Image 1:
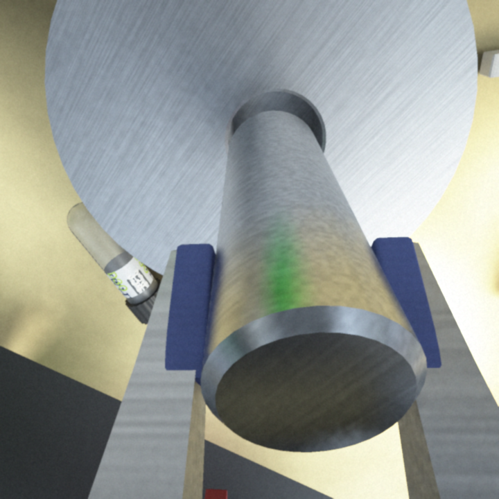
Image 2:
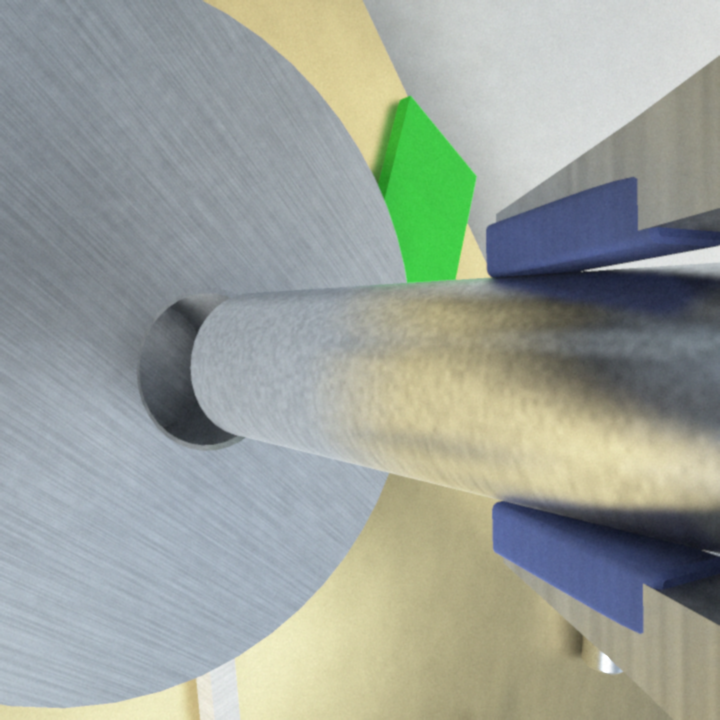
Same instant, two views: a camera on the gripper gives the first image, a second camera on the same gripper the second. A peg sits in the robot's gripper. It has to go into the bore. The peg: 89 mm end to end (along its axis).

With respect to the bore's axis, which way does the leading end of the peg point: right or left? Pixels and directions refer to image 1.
Left
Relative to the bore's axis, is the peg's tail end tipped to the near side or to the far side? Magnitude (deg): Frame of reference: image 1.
Far side, 1°
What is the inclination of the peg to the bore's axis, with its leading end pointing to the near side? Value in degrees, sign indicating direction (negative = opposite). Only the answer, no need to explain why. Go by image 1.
+1
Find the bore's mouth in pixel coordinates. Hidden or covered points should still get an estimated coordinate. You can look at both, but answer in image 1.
(275, 142)
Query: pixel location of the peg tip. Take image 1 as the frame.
(272, 155)
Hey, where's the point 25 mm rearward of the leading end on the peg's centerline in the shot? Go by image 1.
(277, 187)
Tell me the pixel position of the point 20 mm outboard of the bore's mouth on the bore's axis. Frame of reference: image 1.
(277, 163)
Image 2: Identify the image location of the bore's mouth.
(216, 369)
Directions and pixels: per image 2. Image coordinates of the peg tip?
(249, 364)
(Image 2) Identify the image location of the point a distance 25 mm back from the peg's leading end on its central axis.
(335, 371)
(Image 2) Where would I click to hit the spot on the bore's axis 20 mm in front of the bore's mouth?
(273, 371)
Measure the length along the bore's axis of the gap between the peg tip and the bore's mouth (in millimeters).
12 mm
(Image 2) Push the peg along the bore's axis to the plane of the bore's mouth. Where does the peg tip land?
(216, 363)
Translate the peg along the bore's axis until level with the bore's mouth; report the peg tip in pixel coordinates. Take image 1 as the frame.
(271, 143)
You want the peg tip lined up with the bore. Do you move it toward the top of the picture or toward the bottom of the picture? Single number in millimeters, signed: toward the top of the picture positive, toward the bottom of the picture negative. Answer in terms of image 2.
-1
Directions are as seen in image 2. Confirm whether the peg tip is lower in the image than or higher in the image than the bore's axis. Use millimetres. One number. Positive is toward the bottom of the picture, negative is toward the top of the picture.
-1
